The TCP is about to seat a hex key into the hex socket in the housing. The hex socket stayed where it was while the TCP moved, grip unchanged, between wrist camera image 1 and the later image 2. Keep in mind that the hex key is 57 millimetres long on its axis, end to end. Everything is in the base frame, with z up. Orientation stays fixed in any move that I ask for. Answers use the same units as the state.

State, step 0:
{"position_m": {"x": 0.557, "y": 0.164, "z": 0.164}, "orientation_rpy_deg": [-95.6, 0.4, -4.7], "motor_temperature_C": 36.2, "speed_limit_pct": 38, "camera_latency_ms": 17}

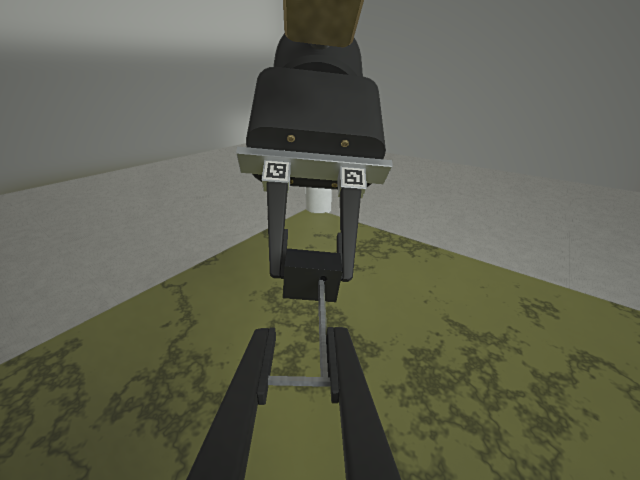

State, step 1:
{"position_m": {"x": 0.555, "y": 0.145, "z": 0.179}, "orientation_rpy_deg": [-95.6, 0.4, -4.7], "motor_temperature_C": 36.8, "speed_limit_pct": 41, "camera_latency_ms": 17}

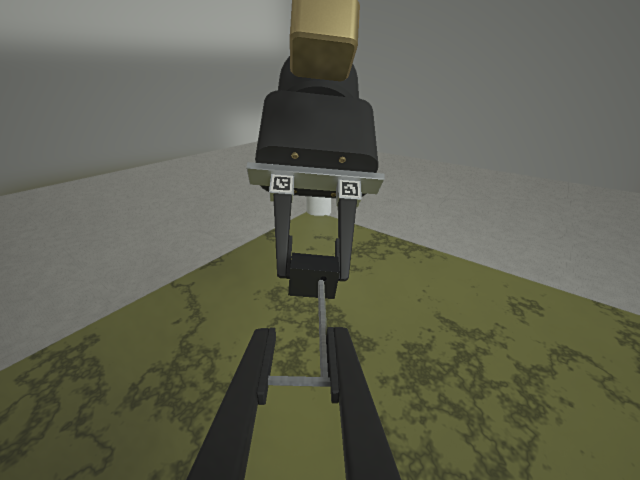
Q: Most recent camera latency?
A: 17 ms

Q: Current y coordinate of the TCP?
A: 0.145 m

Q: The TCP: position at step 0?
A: {"x": 0.557, "y": 0.164, "z": 0.164}
